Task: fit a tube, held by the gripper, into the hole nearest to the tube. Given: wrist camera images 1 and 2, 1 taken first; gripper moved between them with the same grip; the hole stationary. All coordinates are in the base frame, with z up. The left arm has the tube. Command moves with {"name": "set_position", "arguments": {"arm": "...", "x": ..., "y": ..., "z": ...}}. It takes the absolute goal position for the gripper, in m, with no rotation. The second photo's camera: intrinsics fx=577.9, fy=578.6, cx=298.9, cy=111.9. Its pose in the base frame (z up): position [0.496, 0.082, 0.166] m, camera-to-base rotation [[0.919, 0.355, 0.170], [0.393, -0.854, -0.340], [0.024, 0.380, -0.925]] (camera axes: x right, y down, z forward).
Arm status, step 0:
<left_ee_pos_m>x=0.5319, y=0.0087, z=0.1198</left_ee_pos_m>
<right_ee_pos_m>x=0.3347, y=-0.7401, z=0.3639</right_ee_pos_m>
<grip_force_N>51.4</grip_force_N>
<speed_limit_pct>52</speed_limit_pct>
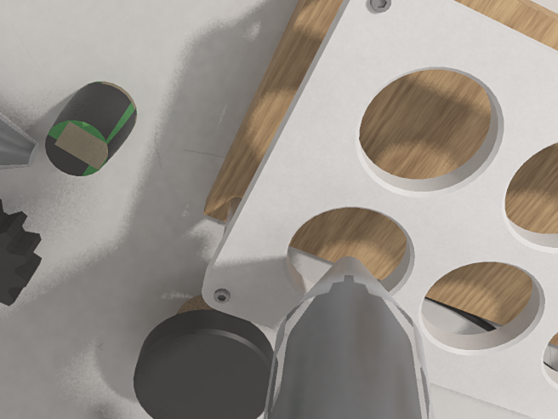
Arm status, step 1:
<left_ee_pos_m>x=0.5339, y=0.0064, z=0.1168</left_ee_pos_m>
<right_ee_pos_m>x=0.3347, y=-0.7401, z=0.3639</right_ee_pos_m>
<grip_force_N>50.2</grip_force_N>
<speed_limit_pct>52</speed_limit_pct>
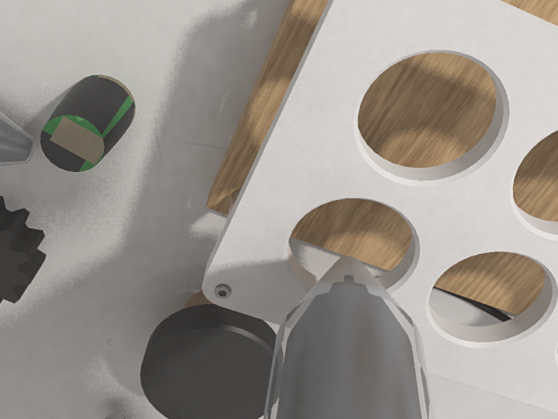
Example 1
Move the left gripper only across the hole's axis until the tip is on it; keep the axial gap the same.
{"name": "set_position", "arguments": {"arm": "left", "x": 0.5343, "y": 0.0078, "z": 0.1169}}

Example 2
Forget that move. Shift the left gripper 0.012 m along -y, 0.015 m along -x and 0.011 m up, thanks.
{"name": "set_position", "arguments": {"arm": "left", "x": 0.5189, "y": -0.0056, "z": 0.1278}}
